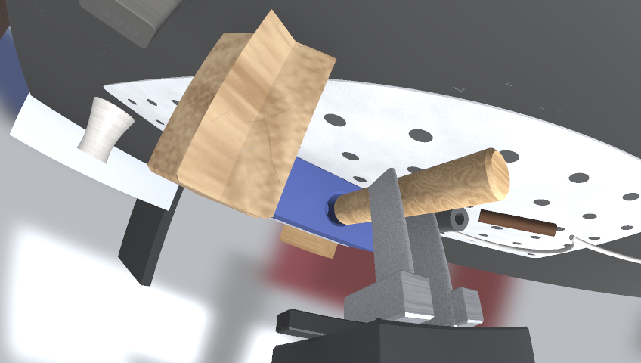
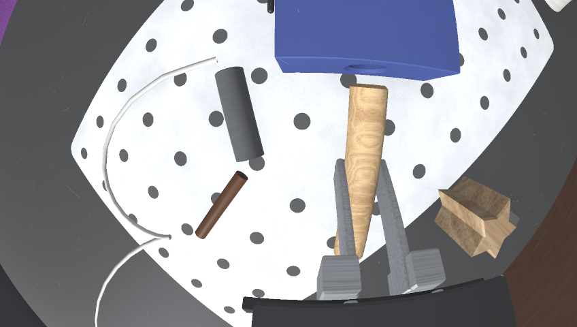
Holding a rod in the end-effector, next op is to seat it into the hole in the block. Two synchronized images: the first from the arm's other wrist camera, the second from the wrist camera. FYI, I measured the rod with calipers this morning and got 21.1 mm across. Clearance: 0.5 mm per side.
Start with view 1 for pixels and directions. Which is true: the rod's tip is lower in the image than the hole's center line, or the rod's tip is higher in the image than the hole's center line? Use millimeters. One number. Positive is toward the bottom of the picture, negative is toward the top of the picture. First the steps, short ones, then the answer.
Tip at [345, 209], hole at [341, 208]
Gap along the axis ≈ 8.5 mm
Pushed straight in, it lands at [340, 209]
Its miss has a component of 0.9 px toward the bottom of the picture
Scale that way ≈ 1.38 px/mm
Offset = 0.9 / 1.38 = 0.7 mm
Answer: 0.7
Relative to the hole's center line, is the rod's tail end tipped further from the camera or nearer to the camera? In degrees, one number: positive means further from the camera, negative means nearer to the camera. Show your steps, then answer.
If it were straight, the rod would be seen about 30° from end-on
It's seen about 34° from end-on
Its tail end leans 34 - 30 = 4° further from the camera, so its tip points nearer to the camera
Answer: 4
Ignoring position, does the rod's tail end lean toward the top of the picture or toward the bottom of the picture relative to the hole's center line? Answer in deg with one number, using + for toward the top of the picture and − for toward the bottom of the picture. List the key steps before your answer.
Tip at [345, 209]
50 mm back along its center line: [395, 198]
If it were straight, that would be at [392, 209]
The difference has a component of 10.4 px toward the top of the picture
At about 1.86 px/mm, that's 10.4 / 1.86 = 5.6 mm
Its tail end leans asin(5.6 / 50) = 6° that way, so its tip points toward the bottom of the picture
Answer: 6
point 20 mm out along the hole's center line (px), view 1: [355, 208]
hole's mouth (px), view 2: [367, 69]
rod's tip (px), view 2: [369, 84]
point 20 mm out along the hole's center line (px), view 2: [367, 105]
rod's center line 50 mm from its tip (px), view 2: [361, 171]
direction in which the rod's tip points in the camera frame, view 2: [0.01, -0.94, -0.34]
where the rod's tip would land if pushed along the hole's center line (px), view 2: [369, 68]
